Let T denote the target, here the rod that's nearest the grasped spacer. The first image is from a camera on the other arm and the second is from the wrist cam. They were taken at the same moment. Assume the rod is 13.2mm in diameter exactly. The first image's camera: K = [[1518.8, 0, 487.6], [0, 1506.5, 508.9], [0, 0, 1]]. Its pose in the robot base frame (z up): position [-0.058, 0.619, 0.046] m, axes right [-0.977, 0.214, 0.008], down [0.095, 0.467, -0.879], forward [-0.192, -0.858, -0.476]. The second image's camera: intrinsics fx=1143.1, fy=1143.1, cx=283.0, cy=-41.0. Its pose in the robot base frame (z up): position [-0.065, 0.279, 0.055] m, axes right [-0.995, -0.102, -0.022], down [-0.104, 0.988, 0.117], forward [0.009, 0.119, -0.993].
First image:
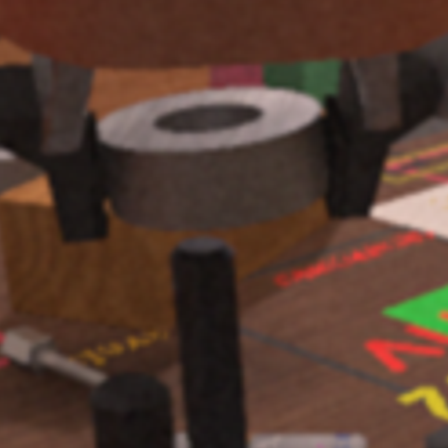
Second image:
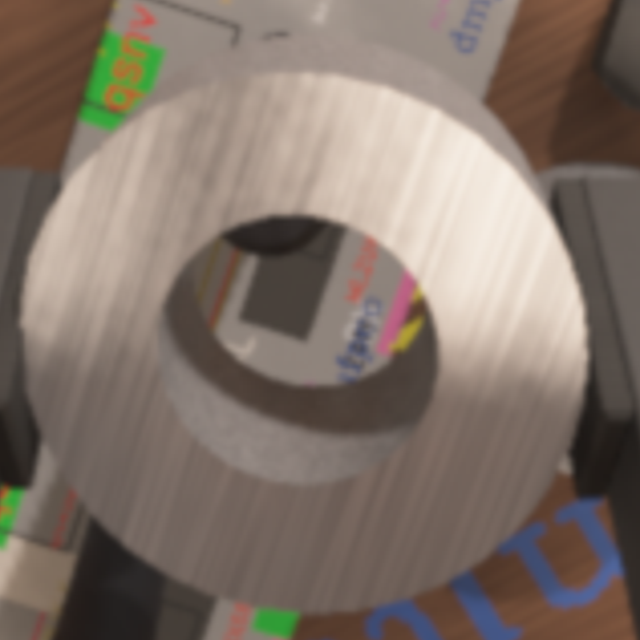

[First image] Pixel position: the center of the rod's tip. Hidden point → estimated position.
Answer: (201, 244)

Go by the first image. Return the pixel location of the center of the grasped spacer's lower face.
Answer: (220, 195)

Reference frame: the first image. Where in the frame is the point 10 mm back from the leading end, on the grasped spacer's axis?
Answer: (212, 145)

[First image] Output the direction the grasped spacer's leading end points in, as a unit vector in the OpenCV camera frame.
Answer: [0.06, 0.87, 0.50]

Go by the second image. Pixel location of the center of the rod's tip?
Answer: (268, 201)

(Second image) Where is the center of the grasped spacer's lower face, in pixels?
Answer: (311, 271)

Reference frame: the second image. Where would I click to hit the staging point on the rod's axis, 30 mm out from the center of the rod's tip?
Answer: (253, 336)

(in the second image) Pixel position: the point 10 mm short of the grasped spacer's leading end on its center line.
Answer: (302, 319)

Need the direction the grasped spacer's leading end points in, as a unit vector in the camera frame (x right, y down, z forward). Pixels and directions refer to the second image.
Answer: [0.09, -0.12, 0.99]

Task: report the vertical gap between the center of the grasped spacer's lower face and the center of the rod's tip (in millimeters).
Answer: 10.7

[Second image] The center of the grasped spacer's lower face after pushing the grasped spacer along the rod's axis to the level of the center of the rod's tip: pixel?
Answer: (310, 229)

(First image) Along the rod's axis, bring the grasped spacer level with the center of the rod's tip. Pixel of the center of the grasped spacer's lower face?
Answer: (224, 246)

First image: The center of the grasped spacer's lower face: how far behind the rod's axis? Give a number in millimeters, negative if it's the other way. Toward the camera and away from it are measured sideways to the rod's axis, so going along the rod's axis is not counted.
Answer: -2.3

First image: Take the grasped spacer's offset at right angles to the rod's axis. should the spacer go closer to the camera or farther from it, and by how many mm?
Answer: farther from the camera, 2.3 mm

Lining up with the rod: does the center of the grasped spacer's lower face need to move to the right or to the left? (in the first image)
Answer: Left

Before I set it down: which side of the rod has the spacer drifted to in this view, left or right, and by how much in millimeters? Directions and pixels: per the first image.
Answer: Right, 4.6 millimeters

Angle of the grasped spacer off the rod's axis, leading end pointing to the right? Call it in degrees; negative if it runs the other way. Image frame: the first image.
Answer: 4

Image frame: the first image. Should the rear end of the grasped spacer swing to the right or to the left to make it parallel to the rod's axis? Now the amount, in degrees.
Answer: 4° right
